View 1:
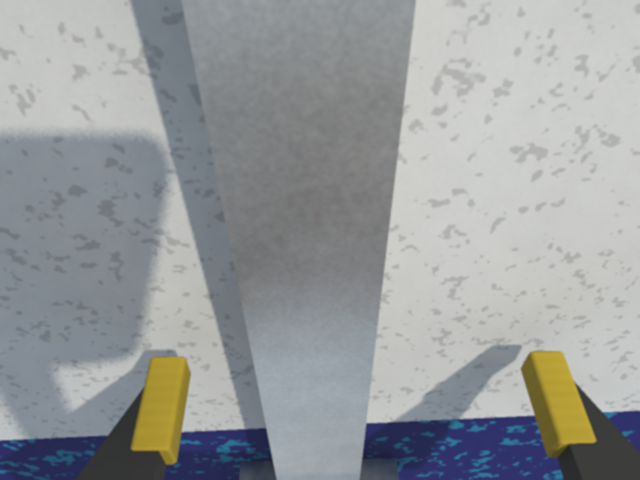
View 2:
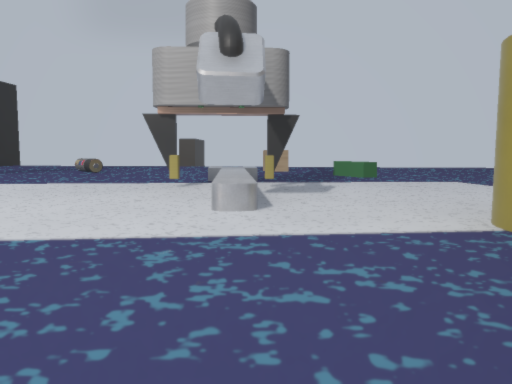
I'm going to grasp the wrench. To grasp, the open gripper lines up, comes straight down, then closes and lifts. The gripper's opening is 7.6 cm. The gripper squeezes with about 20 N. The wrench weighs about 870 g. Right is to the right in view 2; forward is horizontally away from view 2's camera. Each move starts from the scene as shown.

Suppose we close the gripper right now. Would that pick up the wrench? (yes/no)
yes

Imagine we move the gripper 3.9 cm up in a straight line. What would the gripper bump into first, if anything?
Nothing

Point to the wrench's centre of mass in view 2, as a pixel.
[233, 178]

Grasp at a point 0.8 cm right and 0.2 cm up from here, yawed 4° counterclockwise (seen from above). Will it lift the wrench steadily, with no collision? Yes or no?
Yes

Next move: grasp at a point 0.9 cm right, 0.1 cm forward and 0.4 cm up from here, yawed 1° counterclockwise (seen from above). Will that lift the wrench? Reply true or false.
true

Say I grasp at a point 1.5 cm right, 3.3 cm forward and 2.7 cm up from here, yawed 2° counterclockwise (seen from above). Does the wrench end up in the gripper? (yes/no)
no

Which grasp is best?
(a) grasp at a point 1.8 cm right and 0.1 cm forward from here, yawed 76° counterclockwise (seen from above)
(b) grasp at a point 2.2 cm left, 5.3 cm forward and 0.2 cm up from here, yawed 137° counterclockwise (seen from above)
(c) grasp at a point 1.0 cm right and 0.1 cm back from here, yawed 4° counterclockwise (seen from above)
(c)

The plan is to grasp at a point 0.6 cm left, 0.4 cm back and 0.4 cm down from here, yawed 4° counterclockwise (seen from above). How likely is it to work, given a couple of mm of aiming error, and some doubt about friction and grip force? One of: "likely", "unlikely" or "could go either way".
likely

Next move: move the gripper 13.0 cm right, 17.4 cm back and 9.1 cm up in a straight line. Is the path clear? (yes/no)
yes

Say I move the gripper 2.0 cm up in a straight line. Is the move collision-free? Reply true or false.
true
